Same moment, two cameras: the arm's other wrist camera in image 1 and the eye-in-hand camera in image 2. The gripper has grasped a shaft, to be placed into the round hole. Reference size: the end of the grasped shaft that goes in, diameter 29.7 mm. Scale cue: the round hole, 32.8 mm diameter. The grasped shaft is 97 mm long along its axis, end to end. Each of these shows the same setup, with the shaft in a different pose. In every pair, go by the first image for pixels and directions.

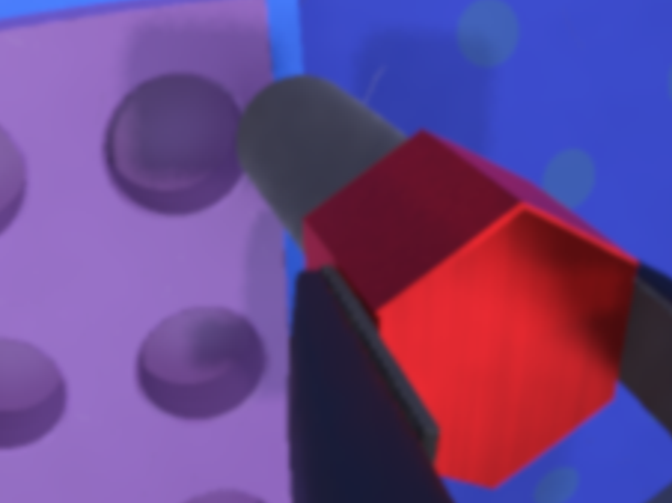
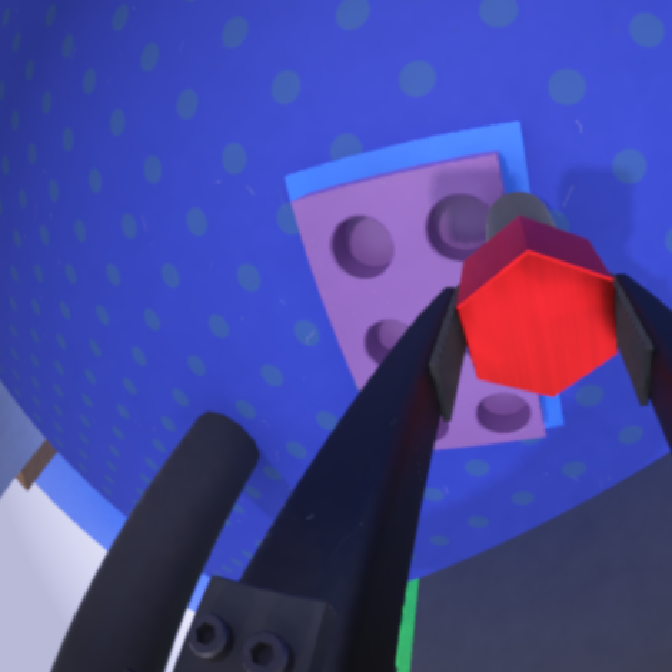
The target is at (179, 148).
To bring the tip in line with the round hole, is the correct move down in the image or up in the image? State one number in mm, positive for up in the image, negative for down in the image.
-2.7
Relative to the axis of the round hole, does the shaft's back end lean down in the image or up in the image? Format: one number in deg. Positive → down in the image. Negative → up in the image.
+2
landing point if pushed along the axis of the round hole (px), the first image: (298, 137)

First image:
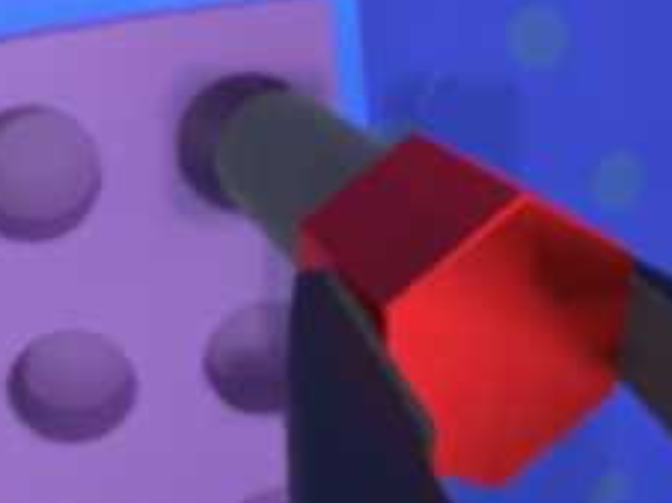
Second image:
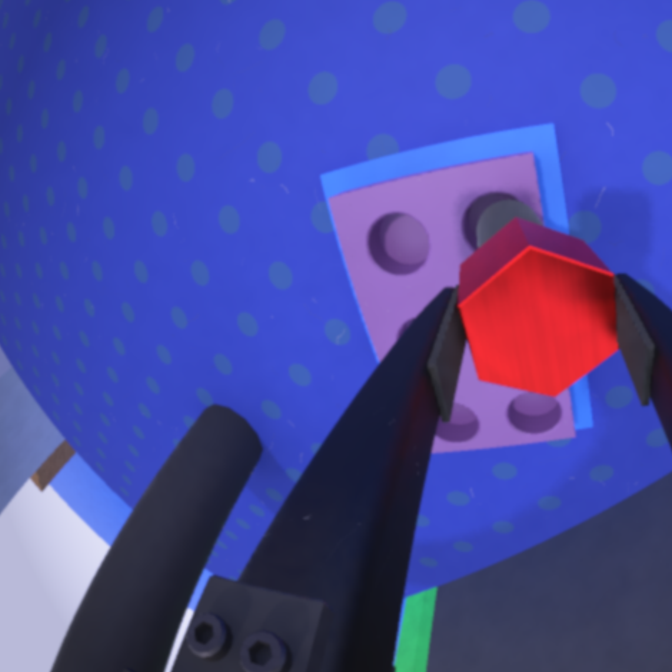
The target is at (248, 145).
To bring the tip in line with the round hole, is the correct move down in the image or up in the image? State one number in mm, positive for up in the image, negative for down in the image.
+0.5
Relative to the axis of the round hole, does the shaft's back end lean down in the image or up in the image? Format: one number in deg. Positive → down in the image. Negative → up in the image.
+1
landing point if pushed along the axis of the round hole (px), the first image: (273, 147)

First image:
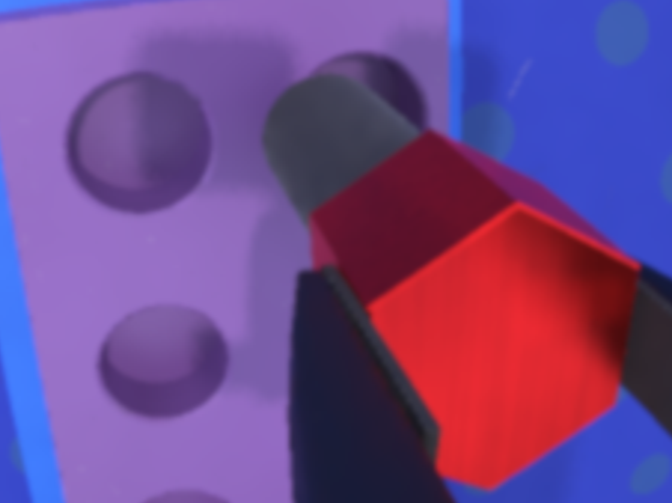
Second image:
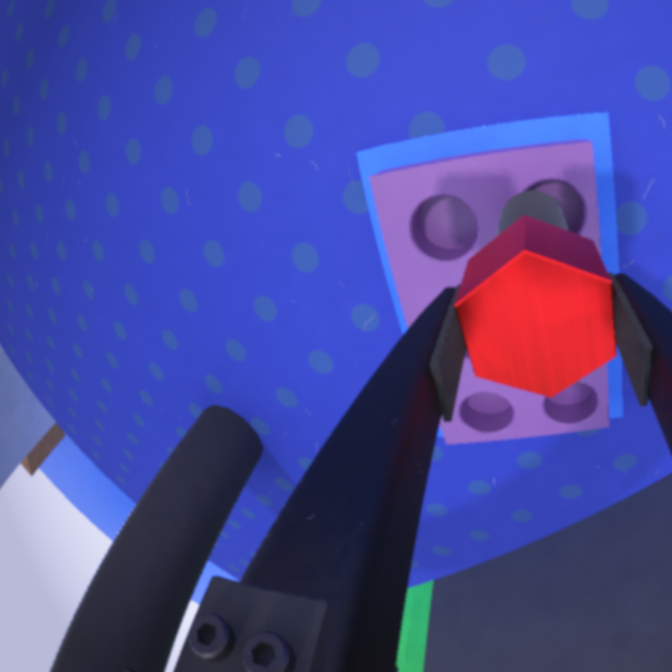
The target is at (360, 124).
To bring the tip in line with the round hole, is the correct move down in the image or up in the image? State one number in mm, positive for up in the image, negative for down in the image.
+2.5
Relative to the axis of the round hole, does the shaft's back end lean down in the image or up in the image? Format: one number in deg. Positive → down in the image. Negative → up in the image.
+2
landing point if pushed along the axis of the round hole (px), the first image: (323, 134)
